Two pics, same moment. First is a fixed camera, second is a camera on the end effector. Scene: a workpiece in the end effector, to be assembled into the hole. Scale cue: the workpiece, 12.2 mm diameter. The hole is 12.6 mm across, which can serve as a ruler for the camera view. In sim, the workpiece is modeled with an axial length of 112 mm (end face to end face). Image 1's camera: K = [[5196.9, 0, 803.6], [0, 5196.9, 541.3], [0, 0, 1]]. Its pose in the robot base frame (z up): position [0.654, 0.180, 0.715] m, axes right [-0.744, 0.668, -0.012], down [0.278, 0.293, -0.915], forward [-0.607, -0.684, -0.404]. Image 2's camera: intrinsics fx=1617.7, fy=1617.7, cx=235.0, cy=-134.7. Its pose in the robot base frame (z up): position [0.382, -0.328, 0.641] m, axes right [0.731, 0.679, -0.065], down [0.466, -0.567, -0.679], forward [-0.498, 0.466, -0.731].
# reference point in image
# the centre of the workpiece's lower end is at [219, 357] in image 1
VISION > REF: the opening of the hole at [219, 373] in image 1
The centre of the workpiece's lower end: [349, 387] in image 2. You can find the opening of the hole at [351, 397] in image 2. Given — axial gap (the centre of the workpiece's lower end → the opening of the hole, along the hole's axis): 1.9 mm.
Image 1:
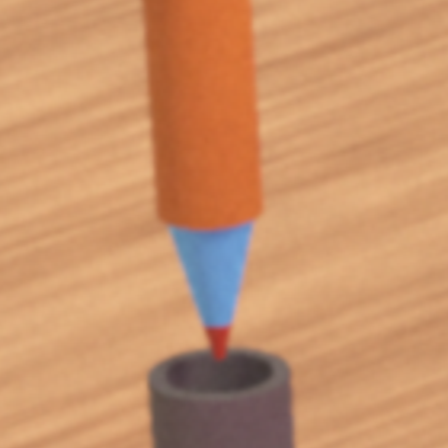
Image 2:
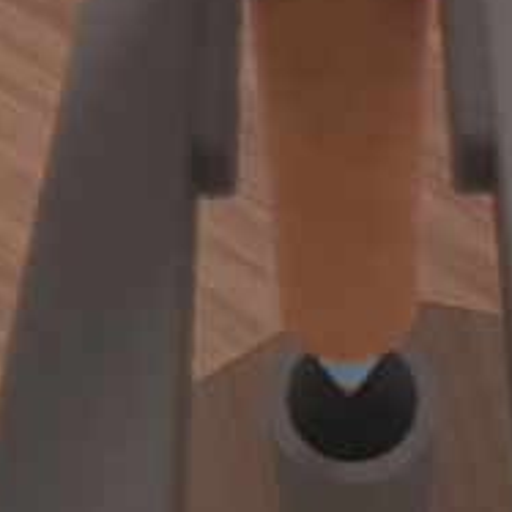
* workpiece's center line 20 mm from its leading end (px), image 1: [208, 192]
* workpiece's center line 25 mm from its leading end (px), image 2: [346, 253]
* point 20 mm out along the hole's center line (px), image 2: [349, 295]
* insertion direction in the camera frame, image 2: [0.06, 0.68, 0.73]
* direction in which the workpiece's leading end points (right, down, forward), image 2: [0.06, 0.68, 0.73]
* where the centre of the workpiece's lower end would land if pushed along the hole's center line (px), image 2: [349, 396]
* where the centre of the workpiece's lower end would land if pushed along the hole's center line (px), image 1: [220, 372]
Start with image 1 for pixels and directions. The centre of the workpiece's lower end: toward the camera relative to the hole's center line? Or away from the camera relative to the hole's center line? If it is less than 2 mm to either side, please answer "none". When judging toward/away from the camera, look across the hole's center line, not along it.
none
